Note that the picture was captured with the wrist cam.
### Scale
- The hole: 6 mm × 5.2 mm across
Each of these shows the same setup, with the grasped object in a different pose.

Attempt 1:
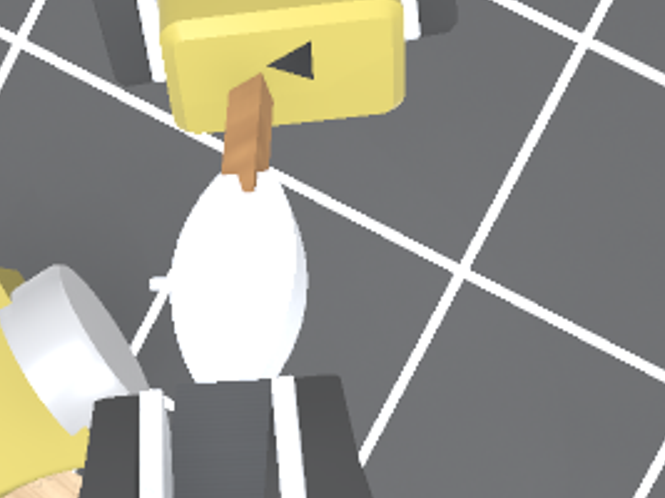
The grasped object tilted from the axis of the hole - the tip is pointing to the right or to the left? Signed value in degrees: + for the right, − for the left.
+8
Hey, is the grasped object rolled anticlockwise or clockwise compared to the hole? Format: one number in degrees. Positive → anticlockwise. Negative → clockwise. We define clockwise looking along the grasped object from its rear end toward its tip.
+10
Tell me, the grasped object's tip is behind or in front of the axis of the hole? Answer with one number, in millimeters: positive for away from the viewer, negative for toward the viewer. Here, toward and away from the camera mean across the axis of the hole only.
+2.4

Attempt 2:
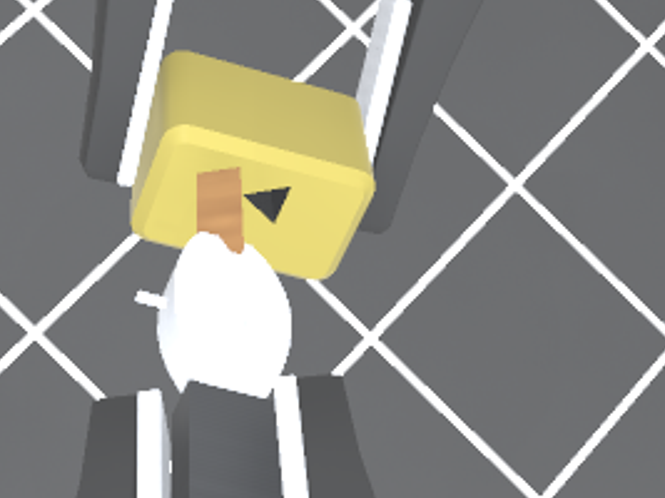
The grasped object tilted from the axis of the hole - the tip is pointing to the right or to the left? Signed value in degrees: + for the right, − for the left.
+1
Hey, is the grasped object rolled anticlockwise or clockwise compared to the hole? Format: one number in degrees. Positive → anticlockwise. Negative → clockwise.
-2
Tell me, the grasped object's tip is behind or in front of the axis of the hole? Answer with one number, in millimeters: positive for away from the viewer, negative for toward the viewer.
-4.0

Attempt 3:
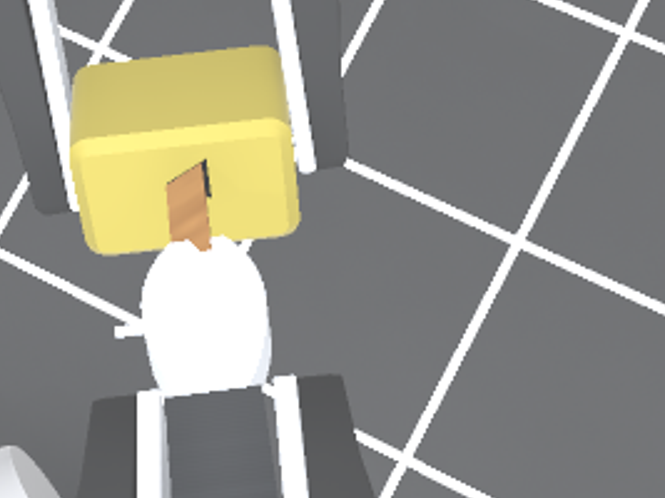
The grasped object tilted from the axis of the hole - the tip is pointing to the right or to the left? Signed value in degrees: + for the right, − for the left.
-2
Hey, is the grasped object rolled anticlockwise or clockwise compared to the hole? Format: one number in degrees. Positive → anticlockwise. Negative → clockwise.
0
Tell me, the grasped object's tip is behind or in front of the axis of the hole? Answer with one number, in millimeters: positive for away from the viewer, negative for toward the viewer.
-1.3

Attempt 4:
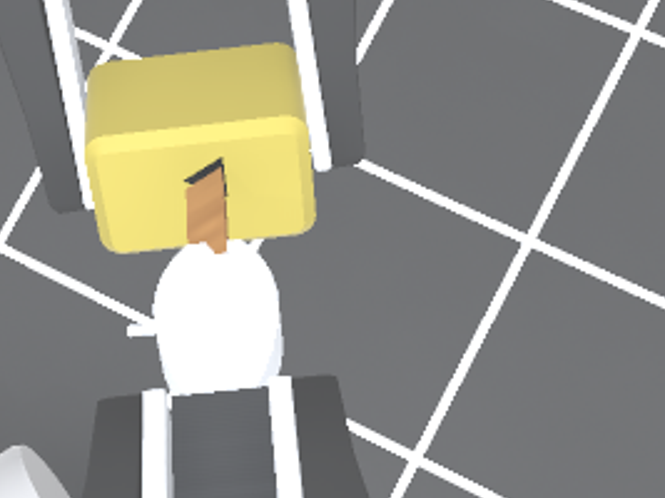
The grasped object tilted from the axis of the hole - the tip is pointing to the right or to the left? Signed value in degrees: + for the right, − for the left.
0
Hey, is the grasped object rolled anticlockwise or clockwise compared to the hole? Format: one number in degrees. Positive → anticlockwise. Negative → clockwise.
0
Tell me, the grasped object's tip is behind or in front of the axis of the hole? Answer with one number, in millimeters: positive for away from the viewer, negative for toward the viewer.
0.0

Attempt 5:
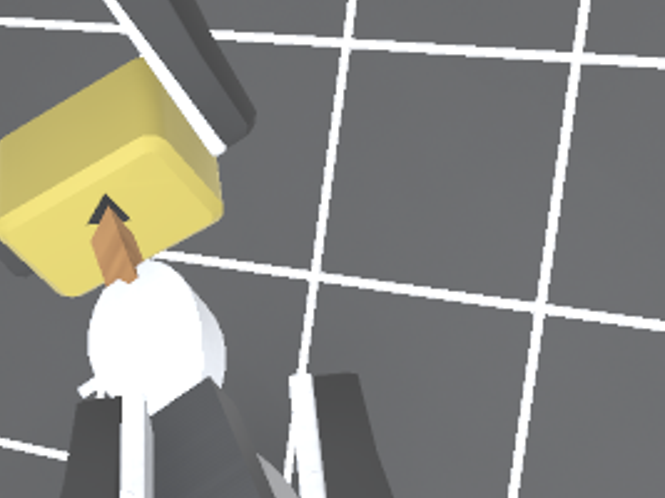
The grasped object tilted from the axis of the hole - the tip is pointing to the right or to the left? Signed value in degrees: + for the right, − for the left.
-9
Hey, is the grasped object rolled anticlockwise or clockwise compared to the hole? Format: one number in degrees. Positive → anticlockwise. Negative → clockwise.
-2
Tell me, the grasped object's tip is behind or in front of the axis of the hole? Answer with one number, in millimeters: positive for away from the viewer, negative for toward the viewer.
-8.5

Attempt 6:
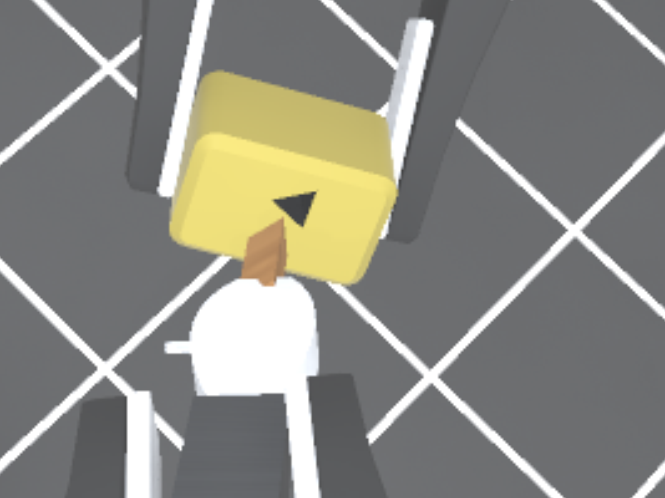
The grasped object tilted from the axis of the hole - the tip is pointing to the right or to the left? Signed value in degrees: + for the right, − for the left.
+4
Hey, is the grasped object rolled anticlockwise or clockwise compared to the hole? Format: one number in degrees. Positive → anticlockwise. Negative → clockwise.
+22
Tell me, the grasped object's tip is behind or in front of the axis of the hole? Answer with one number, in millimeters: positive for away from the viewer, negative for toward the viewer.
-3.2

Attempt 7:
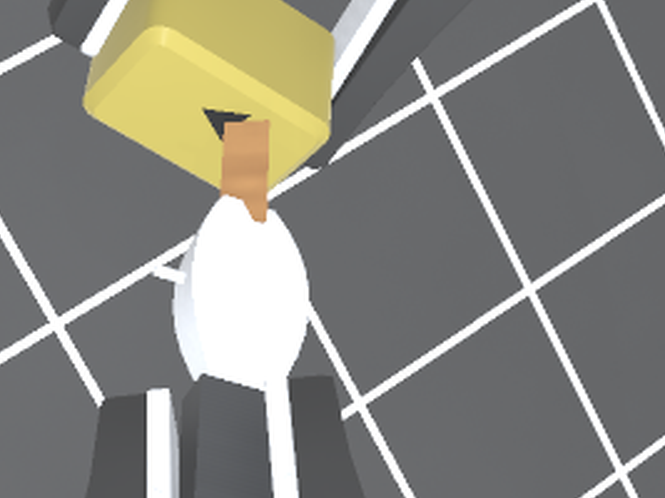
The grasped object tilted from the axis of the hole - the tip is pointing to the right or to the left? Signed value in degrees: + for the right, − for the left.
-3
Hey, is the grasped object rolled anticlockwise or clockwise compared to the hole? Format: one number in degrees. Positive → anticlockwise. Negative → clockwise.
+13
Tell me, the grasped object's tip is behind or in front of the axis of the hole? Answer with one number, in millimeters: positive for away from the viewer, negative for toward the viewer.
-4.5

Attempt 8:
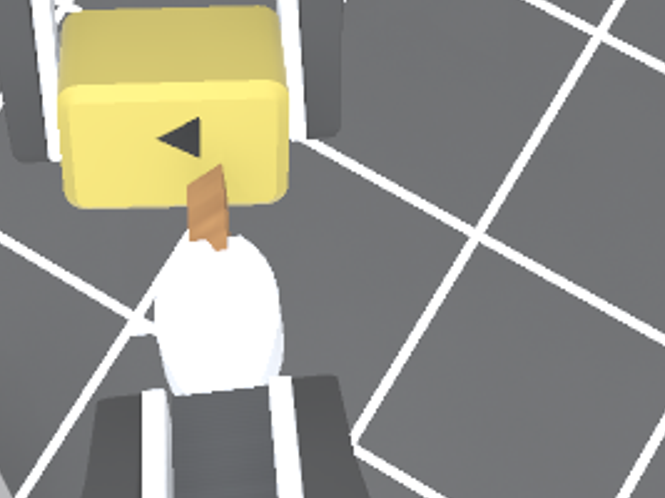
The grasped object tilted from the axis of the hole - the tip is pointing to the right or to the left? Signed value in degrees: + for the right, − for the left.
0
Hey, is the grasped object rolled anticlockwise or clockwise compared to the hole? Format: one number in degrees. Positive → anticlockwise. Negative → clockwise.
+7
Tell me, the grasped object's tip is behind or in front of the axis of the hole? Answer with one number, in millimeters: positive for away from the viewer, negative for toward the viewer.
+6.3
